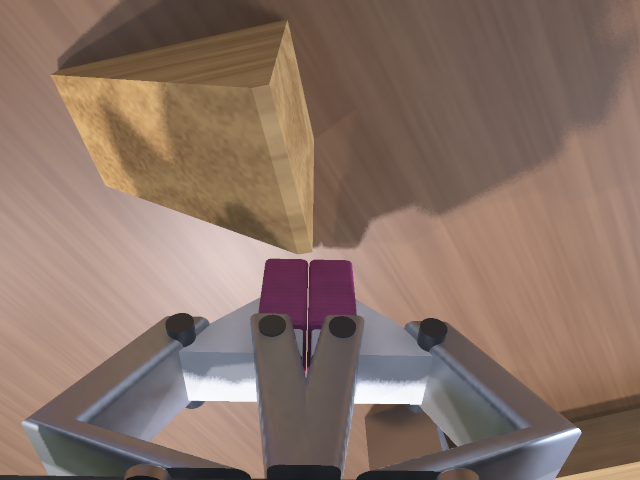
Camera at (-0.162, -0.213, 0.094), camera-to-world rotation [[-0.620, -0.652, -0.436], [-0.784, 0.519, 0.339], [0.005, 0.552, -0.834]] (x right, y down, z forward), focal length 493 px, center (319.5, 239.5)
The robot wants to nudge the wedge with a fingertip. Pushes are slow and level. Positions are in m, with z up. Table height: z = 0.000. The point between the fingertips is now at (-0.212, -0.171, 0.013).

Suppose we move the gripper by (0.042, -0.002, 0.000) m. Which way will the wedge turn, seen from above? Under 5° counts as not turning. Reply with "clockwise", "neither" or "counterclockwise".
clockwise

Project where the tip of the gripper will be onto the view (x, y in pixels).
(162, 132)
